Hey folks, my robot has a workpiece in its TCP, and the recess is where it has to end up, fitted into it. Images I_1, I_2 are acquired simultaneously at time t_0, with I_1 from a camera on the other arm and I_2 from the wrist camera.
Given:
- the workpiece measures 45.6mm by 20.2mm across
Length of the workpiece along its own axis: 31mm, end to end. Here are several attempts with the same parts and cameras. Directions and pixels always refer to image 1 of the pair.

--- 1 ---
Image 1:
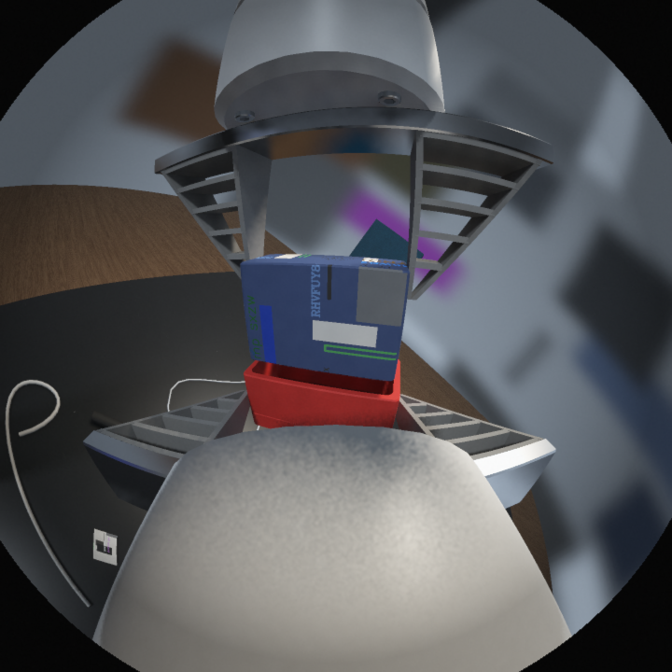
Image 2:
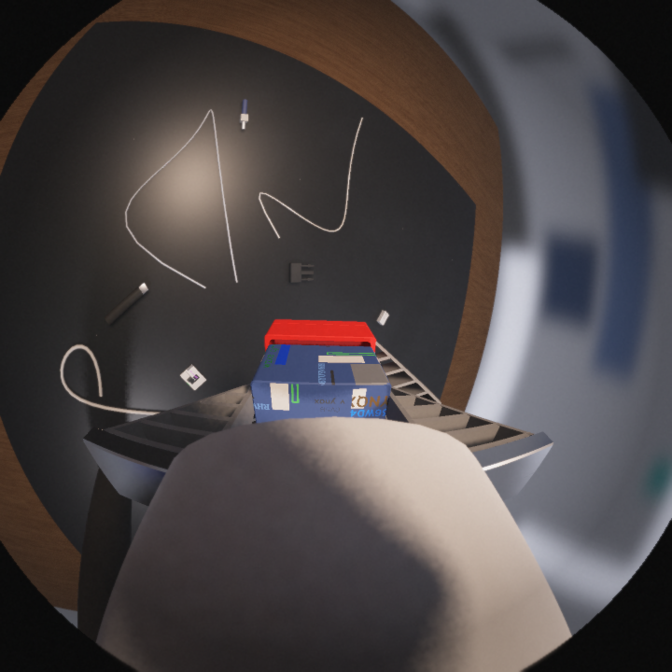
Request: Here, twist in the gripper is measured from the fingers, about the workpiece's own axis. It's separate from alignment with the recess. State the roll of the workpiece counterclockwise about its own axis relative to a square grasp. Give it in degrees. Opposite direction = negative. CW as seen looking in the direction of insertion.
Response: 0
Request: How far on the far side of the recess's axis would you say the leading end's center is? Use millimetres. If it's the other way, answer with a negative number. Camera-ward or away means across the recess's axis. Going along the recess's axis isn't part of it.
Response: 0
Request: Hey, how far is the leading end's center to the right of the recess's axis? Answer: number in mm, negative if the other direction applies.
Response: 0
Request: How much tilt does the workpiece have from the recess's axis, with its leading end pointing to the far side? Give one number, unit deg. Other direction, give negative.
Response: 0
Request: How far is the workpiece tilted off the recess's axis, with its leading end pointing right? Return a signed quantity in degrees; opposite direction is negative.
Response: 0

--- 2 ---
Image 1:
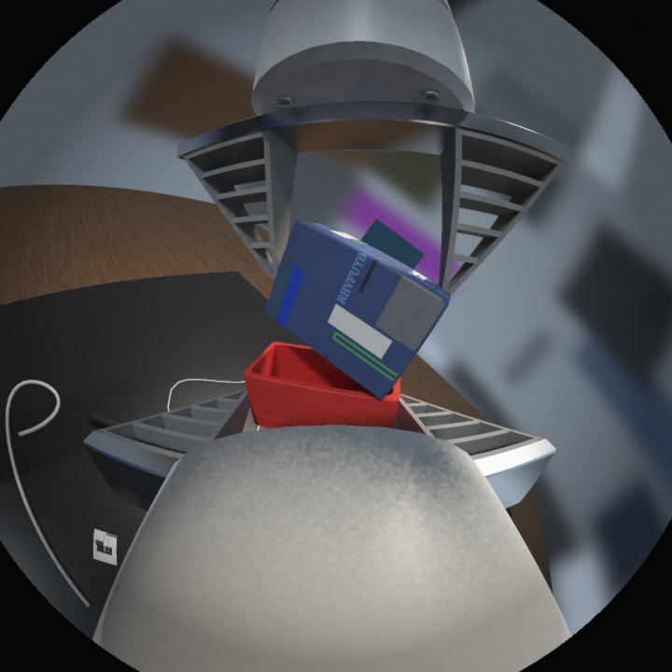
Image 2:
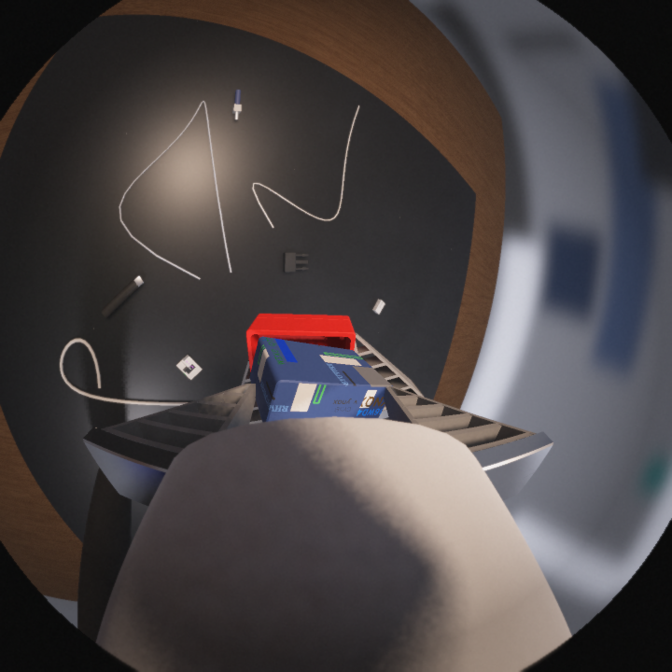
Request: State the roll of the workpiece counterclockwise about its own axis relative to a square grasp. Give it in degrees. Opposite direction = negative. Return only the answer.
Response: -18
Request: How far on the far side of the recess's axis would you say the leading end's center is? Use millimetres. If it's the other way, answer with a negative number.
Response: 0
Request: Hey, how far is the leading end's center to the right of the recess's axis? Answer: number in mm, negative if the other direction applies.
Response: 3
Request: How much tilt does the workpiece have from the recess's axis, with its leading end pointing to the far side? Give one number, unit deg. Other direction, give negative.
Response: 6
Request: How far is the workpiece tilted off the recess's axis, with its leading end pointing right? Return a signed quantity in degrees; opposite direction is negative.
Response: -21

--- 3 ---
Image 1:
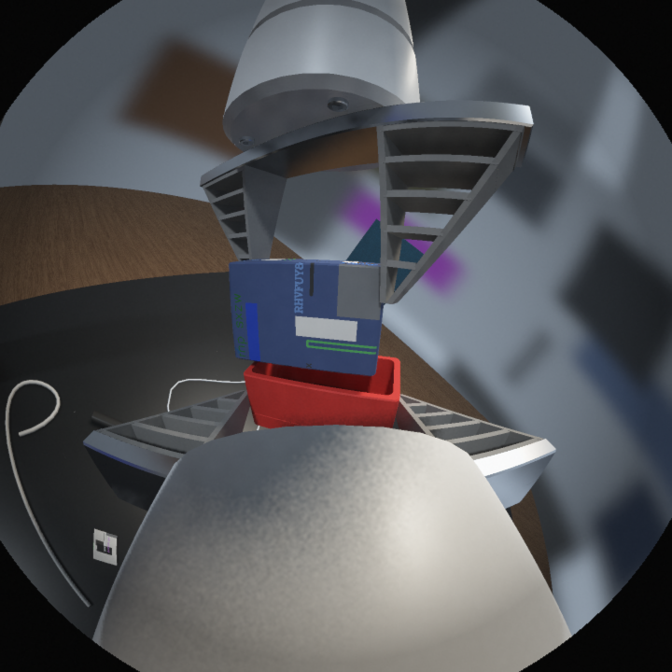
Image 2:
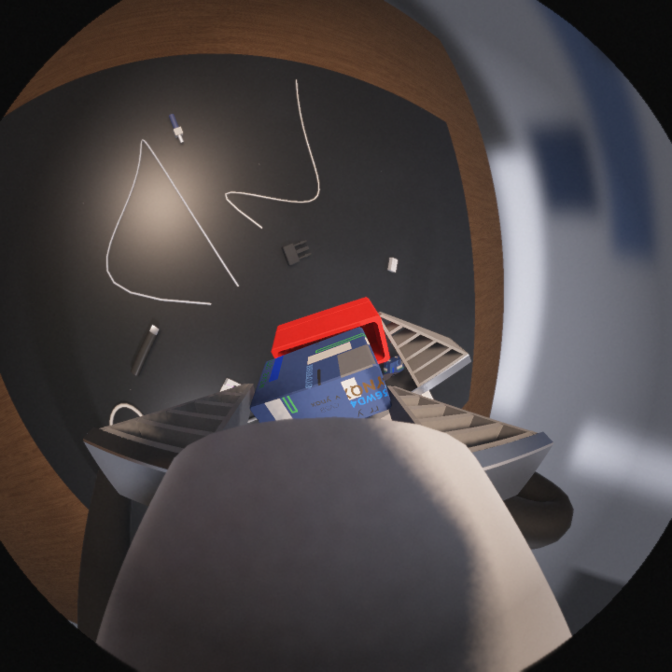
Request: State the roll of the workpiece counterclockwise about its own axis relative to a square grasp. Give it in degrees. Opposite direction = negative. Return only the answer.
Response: 24
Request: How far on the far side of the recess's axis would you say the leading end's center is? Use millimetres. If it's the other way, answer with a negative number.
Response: 2
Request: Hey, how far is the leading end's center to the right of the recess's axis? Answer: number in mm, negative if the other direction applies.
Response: -6
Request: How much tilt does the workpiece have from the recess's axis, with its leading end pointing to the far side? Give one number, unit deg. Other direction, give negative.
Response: -5
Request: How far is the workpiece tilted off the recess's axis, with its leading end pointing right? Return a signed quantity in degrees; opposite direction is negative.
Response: -1

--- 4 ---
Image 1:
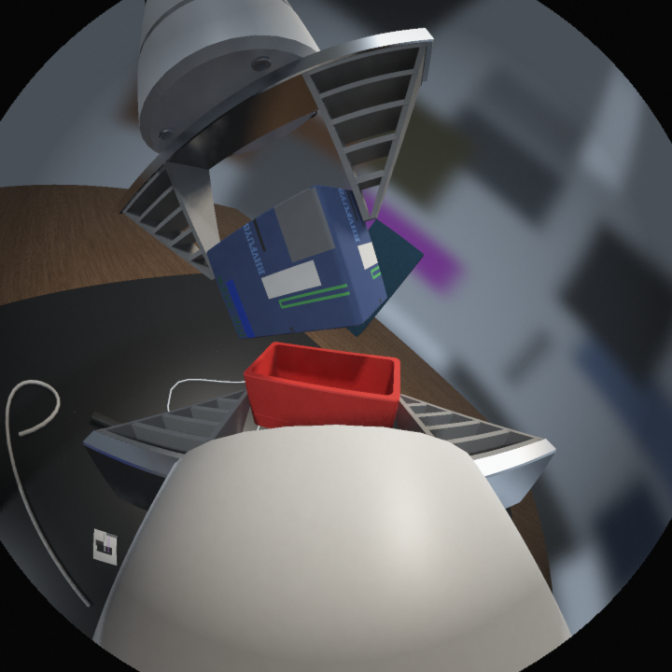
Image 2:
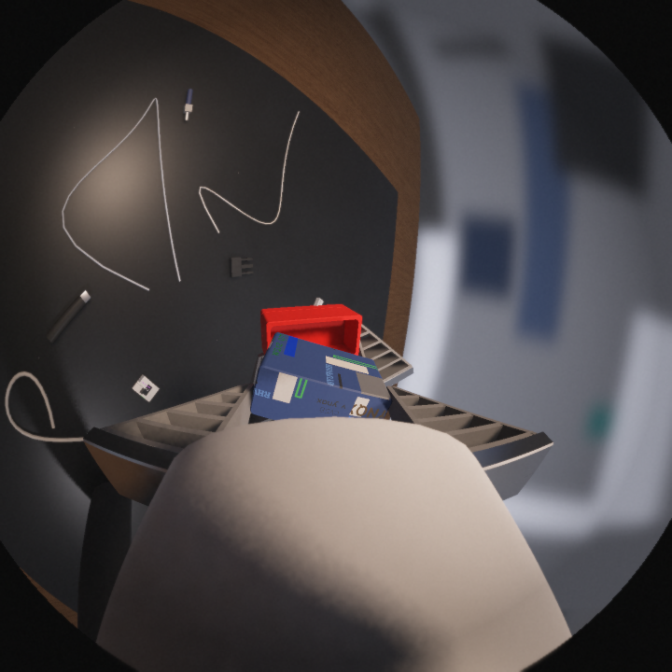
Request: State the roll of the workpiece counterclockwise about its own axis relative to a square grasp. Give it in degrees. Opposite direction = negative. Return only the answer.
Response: -16
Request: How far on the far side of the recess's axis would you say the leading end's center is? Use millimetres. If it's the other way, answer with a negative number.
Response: -2
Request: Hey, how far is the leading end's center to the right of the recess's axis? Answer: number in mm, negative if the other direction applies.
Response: -6
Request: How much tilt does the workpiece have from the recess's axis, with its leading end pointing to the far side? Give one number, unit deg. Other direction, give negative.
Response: -7
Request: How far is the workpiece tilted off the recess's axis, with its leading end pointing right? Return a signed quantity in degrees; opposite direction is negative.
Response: 18
